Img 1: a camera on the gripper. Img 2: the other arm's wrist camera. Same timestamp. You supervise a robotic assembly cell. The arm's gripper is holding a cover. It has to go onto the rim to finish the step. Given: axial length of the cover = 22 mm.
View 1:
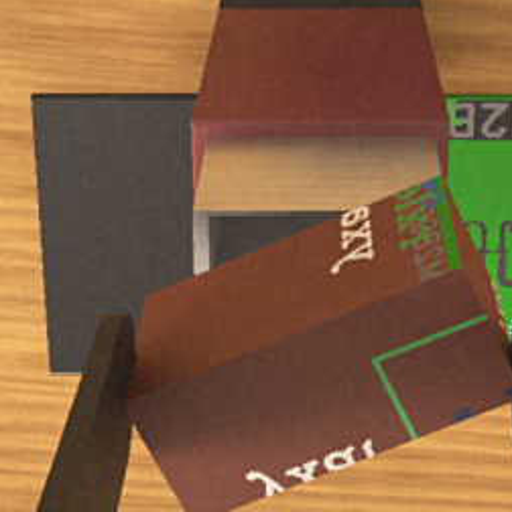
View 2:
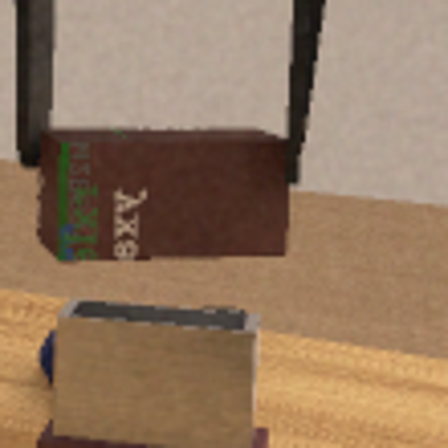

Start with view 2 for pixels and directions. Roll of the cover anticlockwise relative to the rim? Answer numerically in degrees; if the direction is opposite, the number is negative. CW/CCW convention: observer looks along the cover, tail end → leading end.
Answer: 25
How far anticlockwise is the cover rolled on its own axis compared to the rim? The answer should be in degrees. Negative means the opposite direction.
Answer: 25
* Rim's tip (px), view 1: (320, 250)
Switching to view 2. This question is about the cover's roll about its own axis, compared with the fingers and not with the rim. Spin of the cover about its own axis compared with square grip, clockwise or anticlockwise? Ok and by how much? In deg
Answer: Anticlockwise, 25 deg
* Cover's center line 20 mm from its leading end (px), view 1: (322, 386)
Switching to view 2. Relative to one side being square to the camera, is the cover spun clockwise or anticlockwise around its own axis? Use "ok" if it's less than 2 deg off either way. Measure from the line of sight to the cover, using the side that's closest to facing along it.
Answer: Anticlockwise
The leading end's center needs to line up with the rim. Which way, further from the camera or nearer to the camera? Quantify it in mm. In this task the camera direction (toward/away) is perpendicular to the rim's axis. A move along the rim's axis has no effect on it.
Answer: Further, 2.4 mm
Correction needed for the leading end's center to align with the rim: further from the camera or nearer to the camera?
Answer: Further
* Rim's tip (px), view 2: (159, 314)
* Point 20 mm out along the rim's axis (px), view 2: (162, 216)
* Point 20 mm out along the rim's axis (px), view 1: (321, 332)
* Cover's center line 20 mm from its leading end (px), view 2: (162, 146)
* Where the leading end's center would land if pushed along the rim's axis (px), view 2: (156, 318)
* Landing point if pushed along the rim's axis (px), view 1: (321, 236)
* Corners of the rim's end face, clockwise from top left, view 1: (192, 210), (449, 210), (446, 290), (195, 290)
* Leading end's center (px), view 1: (321, 291)
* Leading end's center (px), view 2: (159, 247)
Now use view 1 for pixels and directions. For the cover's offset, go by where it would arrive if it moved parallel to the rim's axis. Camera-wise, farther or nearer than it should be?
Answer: Nearer
